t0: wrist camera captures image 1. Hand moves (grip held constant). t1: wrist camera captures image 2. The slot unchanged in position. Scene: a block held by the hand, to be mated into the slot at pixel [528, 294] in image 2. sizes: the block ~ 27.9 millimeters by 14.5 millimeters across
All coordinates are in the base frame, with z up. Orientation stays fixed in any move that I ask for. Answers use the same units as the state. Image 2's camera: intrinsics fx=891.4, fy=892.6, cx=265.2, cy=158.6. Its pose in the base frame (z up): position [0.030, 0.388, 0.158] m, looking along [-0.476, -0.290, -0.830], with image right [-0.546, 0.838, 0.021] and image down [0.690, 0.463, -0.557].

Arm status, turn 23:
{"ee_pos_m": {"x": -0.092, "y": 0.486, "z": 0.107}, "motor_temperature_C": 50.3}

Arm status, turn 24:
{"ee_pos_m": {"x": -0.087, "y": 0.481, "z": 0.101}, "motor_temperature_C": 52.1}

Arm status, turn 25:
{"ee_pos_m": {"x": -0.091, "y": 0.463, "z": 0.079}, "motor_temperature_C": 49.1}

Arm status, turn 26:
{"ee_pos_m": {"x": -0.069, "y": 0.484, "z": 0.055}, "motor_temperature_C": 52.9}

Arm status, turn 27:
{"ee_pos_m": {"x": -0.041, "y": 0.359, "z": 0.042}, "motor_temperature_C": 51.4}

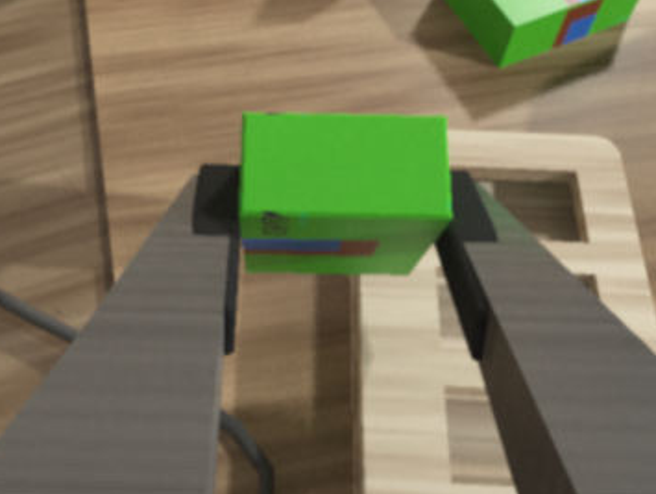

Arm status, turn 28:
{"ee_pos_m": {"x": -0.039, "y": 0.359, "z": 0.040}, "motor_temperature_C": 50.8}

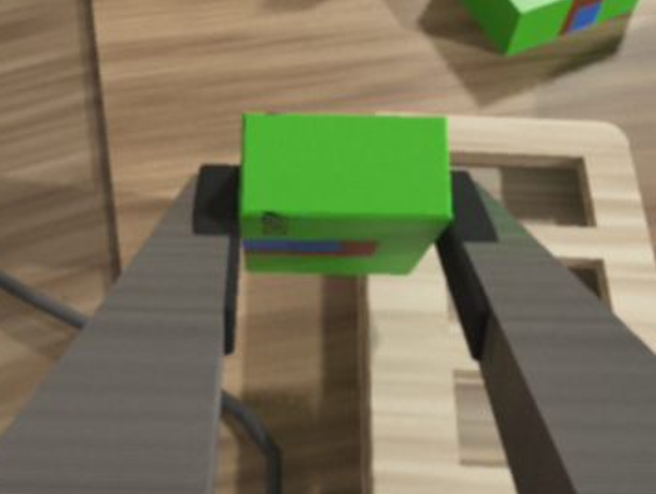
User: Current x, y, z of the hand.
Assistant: {"x": -0.039, "y": 0.359, "z": 0.040}

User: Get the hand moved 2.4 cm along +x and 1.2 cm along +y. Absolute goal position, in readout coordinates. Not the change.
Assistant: {"x": -0.015, "y": 0.371, "z": 0.040}

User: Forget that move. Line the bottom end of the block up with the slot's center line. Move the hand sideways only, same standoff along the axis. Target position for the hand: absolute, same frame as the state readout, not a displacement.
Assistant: {"x": -0.053, "y": 0.393, "z": 0.040}
